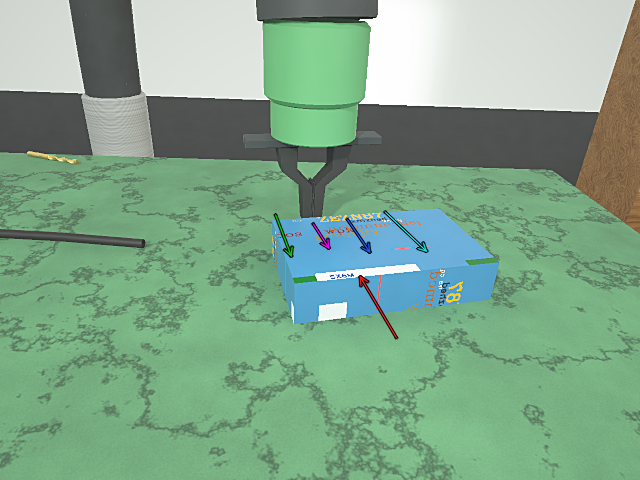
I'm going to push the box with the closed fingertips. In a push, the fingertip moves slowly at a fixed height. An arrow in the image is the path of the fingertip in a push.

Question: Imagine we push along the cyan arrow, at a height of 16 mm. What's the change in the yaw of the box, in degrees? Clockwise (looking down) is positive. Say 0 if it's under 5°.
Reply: 28

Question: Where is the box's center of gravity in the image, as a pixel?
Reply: (376, 258)
